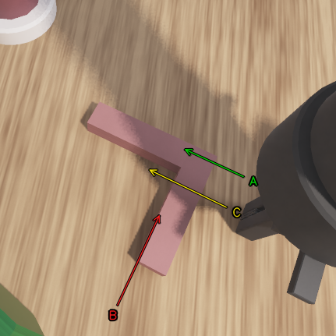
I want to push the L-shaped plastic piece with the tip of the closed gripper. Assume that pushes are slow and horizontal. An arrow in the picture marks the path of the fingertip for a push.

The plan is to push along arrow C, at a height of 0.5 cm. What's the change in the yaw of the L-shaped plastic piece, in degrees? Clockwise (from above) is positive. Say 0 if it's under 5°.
0
